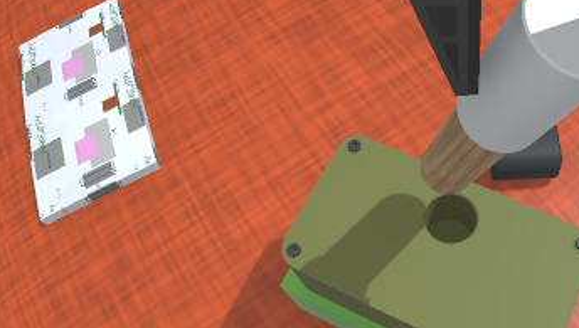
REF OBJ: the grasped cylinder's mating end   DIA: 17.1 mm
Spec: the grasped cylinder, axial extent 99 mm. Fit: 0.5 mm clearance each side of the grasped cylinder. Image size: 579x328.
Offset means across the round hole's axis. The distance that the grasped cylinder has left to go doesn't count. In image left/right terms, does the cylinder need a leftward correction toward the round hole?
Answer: No

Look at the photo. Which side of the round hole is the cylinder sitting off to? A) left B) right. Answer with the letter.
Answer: A

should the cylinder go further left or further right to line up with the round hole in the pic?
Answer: further right

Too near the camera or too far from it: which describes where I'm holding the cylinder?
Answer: Too far from it.

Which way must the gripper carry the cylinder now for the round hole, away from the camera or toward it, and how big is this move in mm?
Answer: Toward the camera, 6.9 mm.

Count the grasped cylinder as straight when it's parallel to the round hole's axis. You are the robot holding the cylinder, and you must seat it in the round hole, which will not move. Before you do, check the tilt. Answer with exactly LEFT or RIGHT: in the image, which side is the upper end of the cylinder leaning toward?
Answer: RIGHT

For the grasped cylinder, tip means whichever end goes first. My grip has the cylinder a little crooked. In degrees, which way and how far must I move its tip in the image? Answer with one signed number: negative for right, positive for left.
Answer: -12°

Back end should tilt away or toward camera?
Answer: away

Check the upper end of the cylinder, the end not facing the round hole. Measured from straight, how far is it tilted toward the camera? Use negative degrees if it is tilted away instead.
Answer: 11°
